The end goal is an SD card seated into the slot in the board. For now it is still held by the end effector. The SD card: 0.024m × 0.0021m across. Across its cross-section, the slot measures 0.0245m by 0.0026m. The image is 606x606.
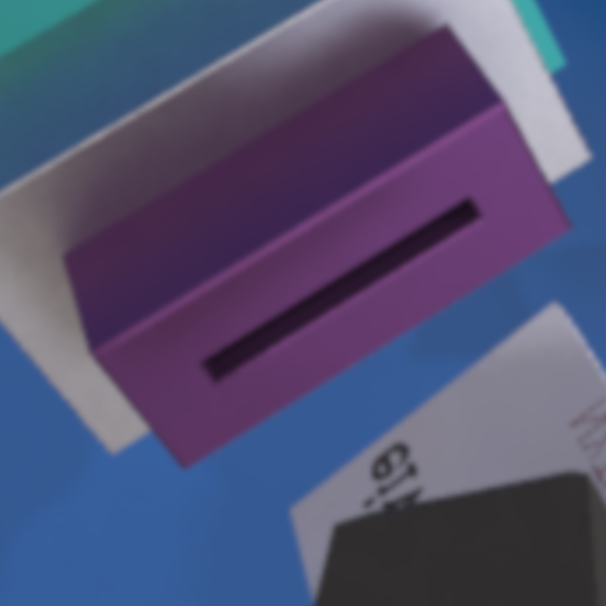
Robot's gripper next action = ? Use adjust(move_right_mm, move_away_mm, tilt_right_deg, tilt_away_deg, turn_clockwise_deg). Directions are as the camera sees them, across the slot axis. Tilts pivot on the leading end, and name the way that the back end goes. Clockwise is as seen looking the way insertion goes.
adjust(-1.7, -1.0, 2, 13, 8)
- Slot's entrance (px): [343, 291]
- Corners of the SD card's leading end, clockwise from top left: [289, 507], [554, 300], [570, 320], [307, 526]
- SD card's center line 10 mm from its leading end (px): [462, 486]
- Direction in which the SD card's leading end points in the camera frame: [-0.26, -0.26, 0.93]
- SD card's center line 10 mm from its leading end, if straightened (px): [479, 506]
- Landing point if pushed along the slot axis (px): [366, 289]
